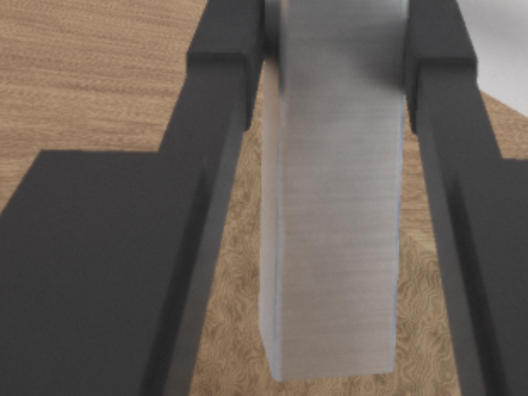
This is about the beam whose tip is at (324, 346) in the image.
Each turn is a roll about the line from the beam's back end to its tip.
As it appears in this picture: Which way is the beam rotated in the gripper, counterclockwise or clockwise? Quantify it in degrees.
12 degrees counterclockwise
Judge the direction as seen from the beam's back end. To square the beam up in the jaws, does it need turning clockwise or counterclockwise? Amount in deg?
12 degrees clockwise
